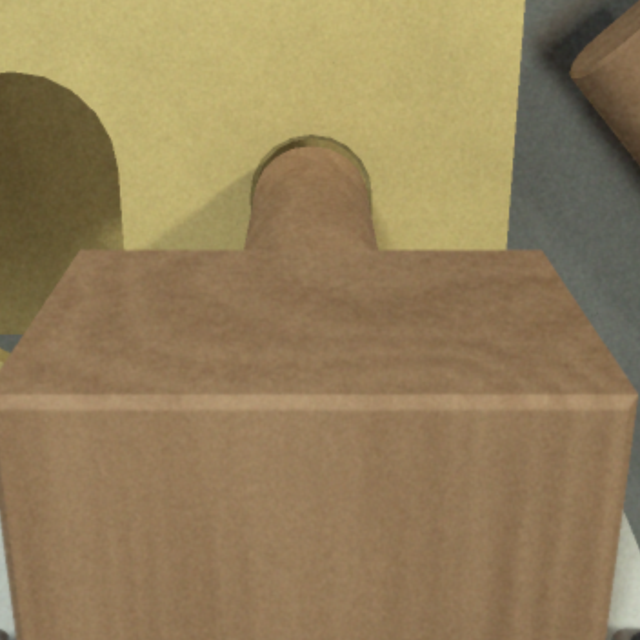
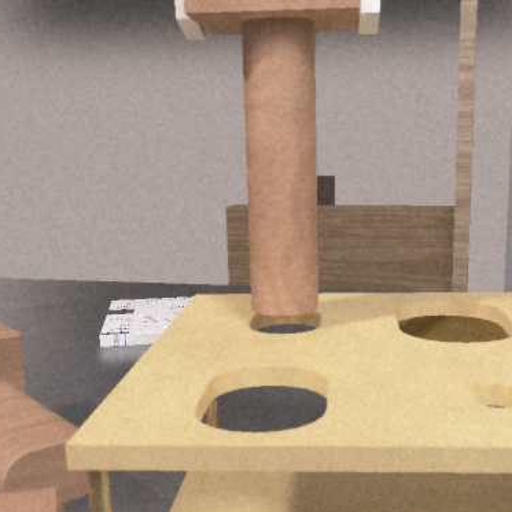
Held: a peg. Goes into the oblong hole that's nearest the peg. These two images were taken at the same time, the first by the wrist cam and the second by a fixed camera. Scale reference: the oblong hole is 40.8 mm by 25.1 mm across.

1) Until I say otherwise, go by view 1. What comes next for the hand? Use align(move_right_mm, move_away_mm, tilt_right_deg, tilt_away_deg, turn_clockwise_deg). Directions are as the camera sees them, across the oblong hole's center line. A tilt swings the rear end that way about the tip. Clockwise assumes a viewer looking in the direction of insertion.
align(0.0, 0.0, 0, 0, 0)
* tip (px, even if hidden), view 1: (310, 236)
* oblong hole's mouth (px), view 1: (311, 230)
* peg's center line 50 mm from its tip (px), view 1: (310, 315)
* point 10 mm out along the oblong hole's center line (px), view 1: (311, 243)
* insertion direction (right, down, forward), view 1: [0.00, -0.40, 0.92]
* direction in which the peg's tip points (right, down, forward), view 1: [0.00, -0.40, 0.92]
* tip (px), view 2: (285, 307)
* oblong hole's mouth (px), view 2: (286, 320)
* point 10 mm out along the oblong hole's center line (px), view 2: (285, 294)
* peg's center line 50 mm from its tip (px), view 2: (282, 174)
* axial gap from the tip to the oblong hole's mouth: 5.2 mm
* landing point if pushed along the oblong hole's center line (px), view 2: (286, 320)
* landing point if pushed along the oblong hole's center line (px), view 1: (310, 230)
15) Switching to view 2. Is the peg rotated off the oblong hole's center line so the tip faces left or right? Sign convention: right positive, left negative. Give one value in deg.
0
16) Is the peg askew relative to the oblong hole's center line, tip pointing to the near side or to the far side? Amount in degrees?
0°
